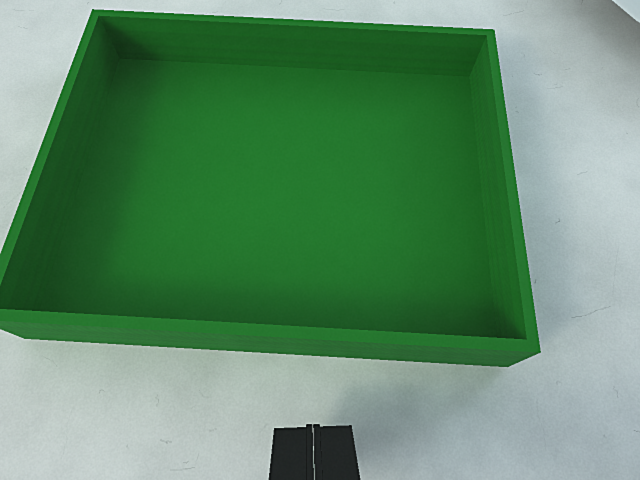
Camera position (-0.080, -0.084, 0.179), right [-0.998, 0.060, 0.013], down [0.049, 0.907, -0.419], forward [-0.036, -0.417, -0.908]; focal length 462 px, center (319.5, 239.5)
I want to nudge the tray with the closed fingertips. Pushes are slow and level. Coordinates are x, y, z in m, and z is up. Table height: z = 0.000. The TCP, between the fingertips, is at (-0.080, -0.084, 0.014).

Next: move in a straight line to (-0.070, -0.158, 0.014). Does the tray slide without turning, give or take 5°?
Yes

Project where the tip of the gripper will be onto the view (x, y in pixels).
(278, 245)
